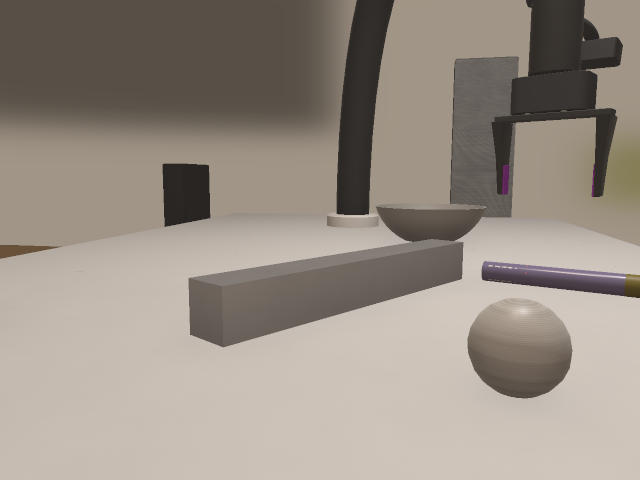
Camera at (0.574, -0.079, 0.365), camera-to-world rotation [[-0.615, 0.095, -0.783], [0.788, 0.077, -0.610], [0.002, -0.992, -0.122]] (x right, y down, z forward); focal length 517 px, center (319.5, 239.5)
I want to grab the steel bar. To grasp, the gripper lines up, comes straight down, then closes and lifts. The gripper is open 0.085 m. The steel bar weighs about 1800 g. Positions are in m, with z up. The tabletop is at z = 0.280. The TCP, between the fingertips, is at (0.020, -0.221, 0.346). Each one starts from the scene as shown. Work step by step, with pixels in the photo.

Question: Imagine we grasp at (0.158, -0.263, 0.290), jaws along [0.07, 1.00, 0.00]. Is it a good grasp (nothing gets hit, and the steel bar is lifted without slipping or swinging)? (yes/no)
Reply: Open fingertips: (405, 258) and (495, 269)
Their height above the table: 0.010 m
Way in: a finger hits the marker at (497, 263).
Answer: no

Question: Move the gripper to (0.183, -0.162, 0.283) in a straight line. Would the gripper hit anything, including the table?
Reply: Path of the gripper's tip: (547, 195) to (568, 292)
Height above the table: 0.066 m to 0.003 m
After 0.147 m, a finger hits the marker at (627, 274).
Answer: Yes.
